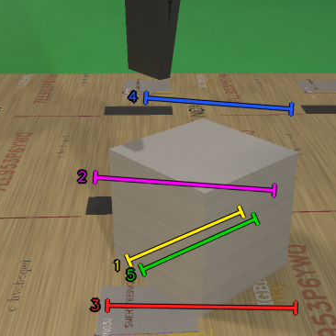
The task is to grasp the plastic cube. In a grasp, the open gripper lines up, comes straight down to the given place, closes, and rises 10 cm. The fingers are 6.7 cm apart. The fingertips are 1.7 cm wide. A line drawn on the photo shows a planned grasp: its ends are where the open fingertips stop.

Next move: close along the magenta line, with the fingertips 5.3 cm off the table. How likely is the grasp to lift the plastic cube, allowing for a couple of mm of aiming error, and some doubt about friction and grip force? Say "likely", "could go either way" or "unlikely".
unlikely
